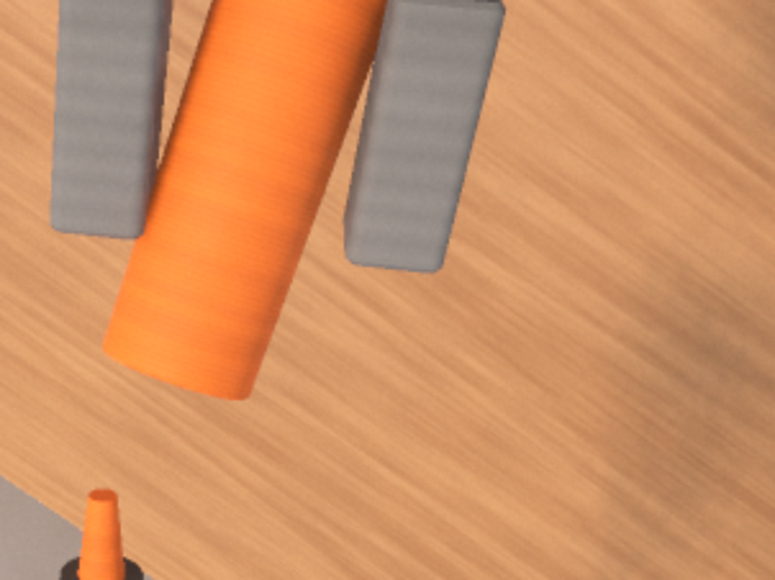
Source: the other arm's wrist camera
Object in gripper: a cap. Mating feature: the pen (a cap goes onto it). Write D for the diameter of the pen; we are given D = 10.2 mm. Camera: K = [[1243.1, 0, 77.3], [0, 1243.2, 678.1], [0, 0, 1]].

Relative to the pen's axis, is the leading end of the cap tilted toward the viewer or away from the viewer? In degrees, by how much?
Toward, 14 deg

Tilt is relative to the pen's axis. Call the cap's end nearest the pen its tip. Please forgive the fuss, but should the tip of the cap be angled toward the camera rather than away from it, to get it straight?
No

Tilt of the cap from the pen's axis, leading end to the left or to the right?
Left

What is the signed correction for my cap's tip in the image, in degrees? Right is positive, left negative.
17°

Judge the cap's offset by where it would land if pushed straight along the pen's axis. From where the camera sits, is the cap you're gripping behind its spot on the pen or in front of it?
In front

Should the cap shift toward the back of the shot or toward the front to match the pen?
Toward the back

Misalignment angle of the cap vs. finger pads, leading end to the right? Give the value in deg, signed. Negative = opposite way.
-12
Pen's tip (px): (102, 495)
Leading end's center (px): (174, 374)
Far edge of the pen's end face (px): (103, 488)
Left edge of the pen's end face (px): (88, 494)
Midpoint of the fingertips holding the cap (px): (245, 231)
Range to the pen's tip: 13.1 cm
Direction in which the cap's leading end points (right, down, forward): [-0.30, 0.88, 0.37]
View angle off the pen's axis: 63 deg
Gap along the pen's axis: 15.1 mm
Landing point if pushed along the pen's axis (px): (167, 516)
